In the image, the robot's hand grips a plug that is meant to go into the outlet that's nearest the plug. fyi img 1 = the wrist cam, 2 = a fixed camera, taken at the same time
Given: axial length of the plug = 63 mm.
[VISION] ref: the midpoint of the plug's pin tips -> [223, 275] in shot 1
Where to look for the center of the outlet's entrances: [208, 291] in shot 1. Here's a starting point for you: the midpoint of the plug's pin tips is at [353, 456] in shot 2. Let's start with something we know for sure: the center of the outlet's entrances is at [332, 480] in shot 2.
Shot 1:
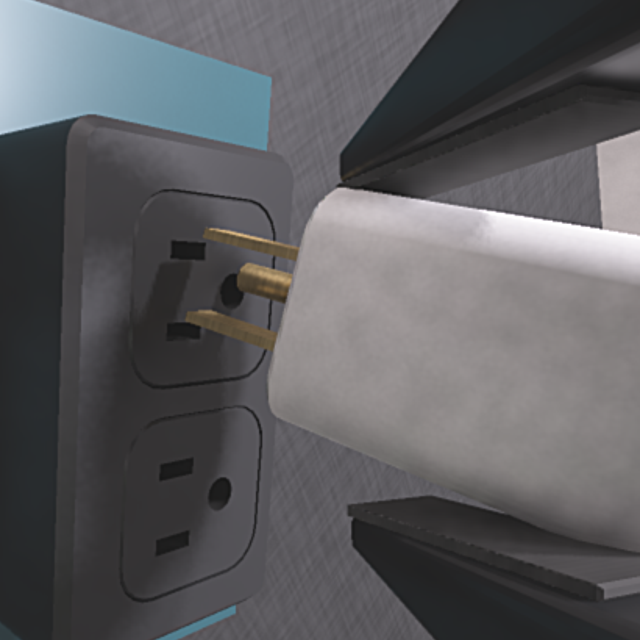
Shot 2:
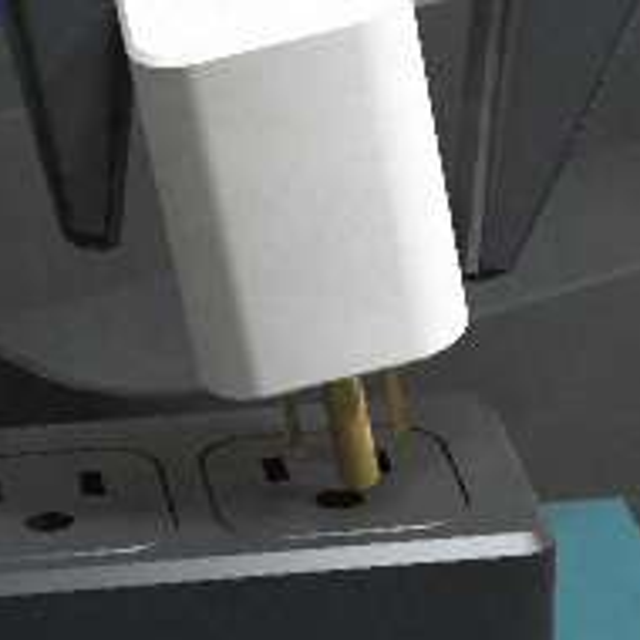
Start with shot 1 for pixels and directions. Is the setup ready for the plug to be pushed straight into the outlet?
Not yet. Tilt the plug's tail end 10° up in the image and 9° toward the camera, pivoting on its tip. Shift the plug 3 mm down in the image. Then push it straight in.
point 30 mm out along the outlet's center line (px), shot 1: [377, 305]
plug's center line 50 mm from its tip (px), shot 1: [581, 378]
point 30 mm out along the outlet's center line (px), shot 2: [330, 243]
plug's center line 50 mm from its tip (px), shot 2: [279, 88]
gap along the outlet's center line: 3 mm
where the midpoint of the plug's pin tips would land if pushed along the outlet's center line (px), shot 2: [353, 479]
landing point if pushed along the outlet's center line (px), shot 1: [209, 274]
